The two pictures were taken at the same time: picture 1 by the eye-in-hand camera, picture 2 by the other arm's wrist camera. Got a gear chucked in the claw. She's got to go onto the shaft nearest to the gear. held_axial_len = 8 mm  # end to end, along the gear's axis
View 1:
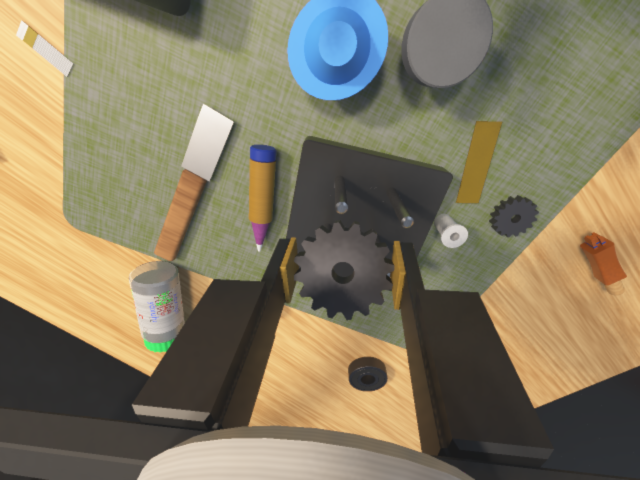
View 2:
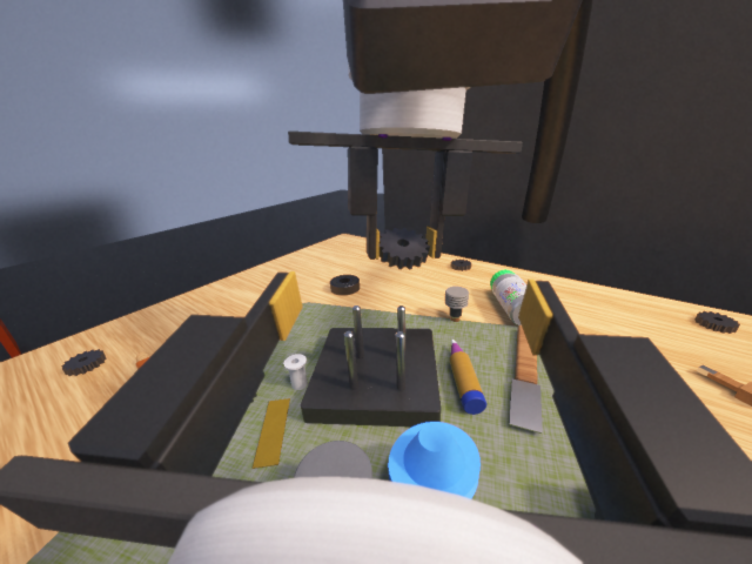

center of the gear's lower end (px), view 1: (343, 266)
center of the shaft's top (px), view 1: (341, 208)
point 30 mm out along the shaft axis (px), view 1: (343, 233)
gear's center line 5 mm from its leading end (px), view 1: (343, 270)
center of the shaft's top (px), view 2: (400, 333)
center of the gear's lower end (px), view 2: (401, 252)
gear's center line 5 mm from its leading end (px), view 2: (402, 246)
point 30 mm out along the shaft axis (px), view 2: (399, 297)
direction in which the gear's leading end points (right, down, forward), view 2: [-0.09, 0.73, 0.68]
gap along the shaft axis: 6.49 cm
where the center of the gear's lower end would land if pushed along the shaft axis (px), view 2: (402, 336)
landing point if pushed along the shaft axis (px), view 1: (339, 201)
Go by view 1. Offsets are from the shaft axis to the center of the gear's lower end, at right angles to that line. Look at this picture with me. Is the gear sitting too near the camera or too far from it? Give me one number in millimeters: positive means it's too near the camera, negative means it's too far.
+4.4 mm
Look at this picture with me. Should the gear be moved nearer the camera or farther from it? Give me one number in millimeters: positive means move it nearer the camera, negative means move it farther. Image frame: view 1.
-4.4 mm
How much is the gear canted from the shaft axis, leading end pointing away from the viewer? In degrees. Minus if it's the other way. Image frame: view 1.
+19
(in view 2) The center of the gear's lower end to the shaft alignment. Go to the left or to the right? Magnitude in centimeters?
left, 0.19 cm
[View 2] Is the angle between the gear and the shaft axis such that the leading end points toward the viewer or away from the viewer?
away
